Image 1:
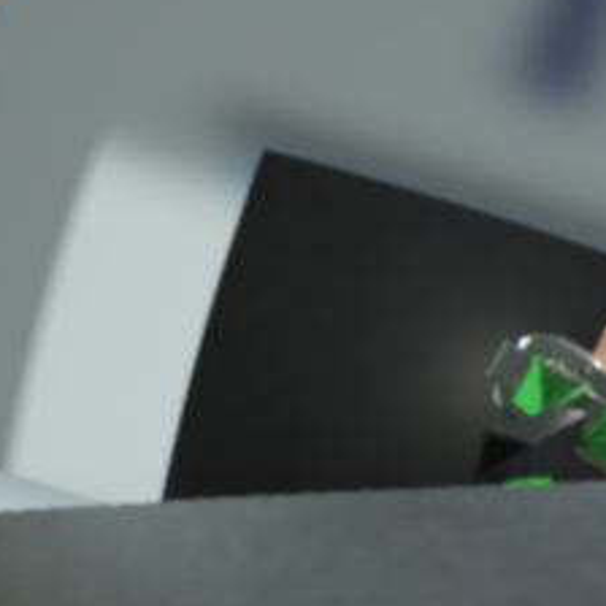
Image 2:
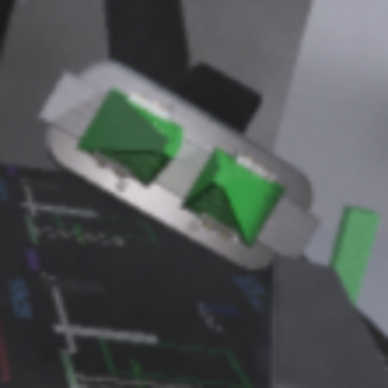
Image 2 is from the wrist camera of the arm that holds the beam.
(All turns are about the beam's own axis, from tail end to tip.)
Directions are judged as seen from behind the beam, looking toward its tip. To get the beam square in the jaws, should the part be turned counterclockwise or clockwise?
Counterclockwise
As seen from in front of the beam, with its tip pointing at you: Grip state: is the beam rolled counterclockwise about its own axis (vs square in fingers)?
Yes
